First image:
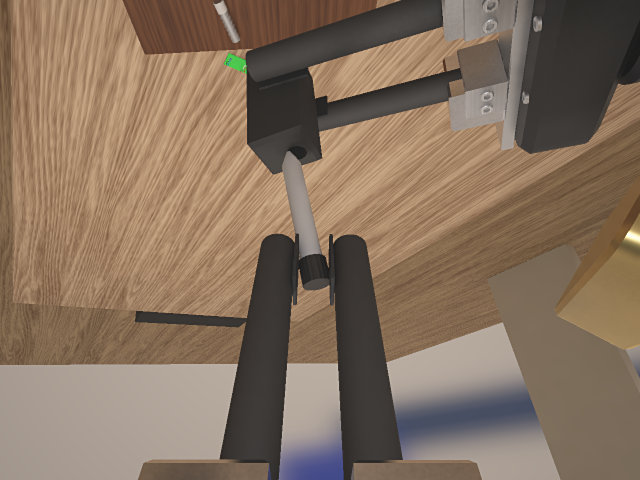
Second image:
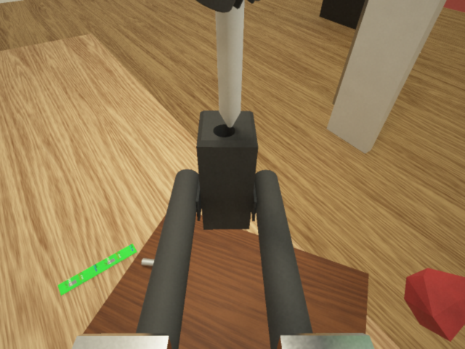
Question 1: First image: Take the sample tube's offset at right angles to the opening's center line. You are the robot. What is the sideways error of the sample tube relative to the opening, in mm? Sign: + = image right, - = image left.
-3.4 mm
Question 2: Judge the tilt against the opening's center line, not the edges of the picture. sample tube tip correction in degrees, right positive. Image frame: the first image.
6
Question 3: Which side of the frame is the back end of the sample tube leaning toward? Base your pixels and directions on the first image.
Right
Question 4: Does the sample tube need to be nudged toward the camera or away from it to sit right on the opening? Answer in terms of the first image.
Away from it
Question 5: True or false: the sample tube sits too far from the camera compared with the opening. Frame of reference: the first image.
False
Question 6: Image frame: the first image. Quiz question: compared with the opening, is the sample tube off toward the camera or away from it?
Toward it
